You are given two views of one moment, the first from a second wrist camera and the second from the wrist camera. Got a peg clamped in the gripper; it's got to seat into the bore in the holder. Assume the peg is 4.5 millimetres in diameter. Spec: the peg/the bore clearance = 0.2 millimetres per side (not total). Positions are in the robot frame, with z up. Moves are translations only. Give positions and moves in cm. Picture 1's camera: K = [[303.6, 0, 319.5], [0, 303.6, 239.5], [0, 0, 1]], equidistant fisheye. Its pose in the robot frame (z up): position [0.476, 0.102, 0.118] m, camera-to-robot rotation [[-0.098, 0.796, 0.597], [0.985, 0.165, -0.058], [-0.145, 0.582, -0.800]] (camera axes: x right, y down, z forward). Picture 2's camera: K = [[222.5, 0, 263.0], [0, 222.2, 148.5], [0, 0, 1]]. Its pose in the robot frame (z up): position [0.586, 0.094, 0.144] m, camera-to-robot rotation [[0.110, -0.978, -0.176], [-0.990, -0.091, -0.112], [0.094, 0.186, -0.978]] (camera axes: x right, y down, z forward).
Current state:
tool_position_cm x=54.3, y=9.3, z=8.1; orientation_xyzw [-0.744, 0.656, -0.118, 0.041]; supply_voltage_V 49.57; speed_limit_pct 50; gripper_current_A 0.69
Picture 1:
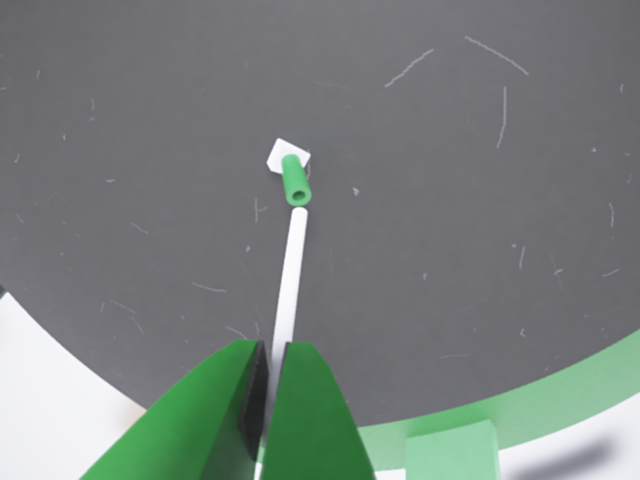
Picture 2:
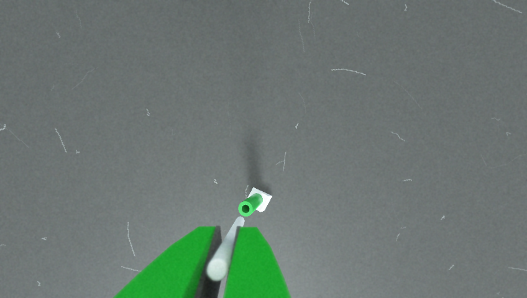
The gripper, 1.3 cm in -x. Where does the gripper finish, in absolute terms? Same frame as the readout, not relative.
x=53.0, y=9.3, z=8.1
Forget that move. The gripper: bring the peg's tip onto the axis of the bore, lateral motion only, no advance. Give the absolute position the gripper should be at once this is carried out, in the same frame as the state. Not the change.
x=54.6, y=9.4, z=8.0
